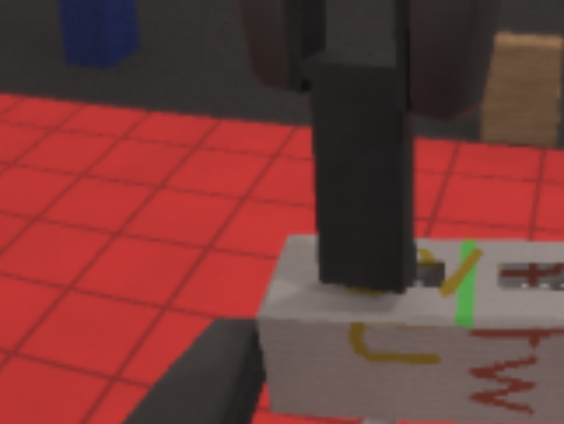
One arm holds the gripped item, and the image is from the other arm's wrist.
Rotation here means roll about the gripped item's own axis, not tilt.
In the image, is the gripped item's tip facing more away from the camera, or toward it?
away
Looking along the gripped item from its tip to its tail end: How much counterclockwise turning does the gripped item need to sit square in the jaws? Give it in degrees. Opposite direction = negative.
17
